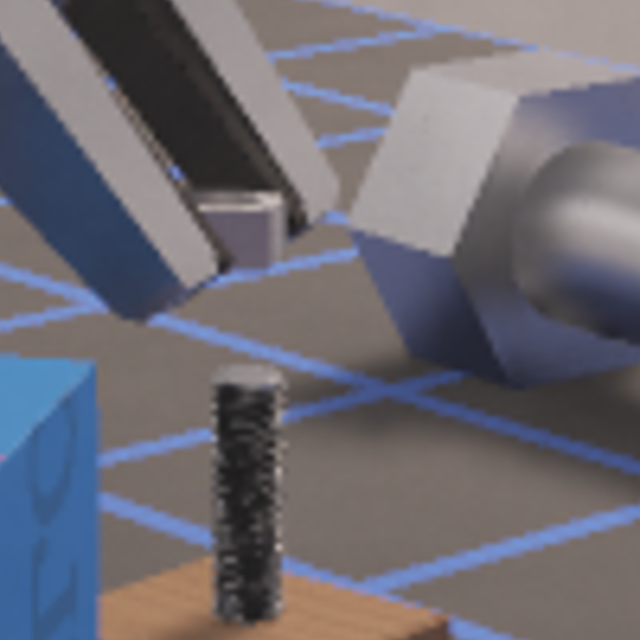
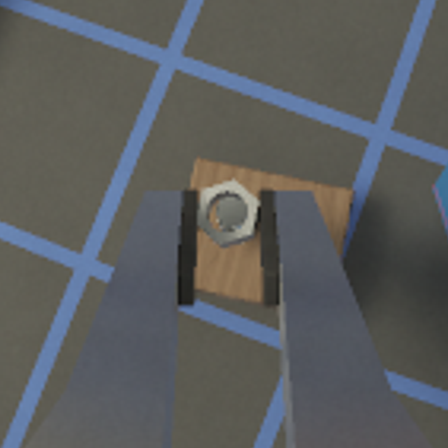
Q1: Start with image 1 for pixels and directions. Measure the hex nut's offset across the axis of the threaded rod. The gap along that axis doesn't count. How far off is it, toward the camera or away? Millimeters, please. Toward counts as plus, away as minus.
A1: -1.3 mm

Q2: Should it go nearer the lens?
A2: Yes

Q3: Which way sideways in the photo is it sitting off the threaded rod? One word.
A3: left

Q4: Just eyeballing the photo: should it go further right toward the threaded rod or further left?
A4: It should go further right.

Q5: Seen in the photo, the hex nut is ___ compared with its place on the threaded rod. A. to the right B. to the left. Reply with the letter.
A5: B
